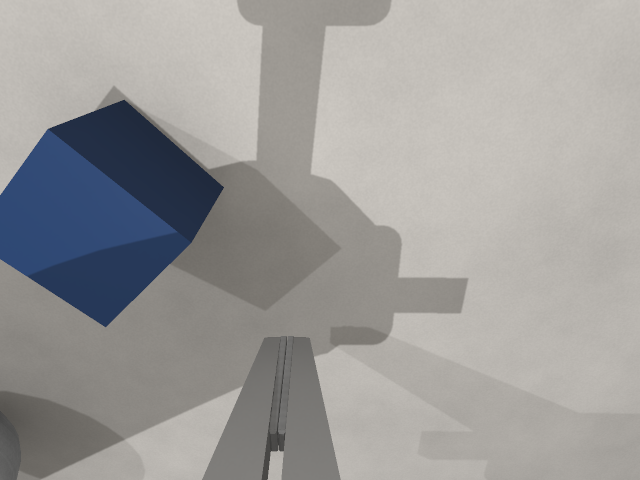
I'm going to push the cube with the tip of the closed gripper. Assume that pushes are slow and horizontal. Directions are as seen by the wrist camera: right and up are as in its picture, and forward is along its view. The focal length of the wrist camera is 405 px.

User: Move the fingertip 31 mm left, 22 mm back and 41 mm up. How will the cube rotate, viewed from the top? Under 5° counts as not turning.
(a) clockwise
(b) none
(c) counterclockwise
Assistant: c

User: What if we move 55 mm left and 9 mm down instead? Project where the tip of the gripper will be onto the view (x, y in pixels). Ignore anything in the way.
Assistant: (118, 371)

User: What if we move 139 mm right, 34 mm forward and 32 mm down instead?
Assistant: (635, 402)
